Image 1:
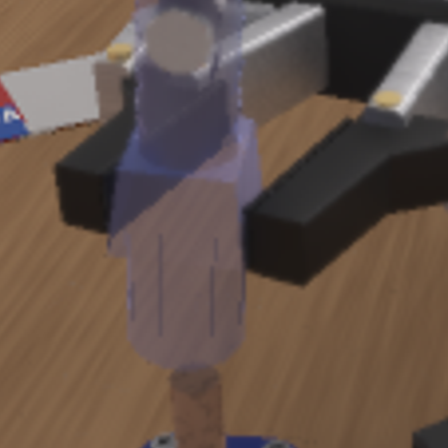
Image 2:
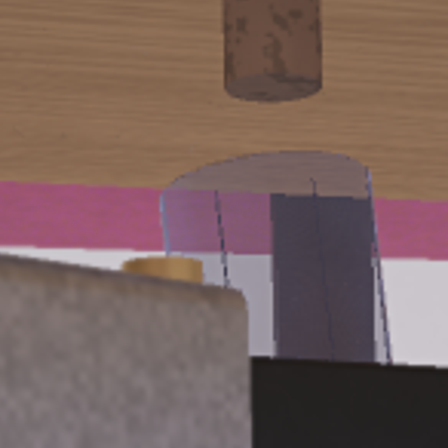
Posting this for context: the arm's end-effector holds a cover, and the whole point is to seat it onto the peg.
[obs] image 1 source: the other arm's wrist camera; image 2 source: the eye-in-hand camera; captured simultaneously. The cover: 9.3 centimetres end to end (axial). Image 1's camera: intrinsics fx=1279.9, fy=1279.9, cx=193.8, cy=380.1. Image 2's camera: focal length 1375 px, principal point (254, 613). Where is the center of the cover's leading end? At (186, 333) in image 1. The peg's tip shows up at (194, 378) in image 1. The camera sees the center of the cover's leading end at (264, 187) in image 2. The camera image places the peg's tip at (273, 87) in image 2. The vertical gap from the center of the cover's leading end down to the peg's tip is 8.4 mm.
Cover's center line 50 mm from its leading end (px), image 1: (188, 54)
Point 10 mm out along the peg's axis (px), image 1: (190, 328)
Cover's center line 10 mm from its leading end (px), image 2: (277, 299)
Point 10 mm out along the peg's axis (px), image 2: (276, 204)
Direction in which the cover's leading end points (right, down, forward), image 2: [-0.12, -0.99, 0.01]
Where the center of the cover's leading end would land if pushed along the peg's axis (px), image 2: (261, 90)
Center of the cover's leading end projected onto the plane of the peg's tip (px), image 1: (189, 374)
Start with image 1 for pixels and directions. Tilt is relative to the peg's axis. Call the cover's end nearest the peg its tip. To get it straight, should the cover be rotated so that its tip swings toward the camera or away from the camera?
Toward the camera
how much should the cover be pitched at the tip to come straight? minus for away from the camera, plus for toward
+5°
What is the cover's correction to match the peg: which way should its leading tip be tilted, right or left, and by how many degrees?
Right, 5 degrees
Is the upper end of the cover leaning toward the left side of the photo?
No
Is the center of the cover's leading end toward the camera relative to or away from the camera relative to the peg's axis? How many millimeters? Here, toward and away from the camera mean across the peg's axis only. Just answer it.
Away, 1.1 mm
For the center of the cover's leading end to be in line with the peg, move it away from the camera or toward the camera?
Toward
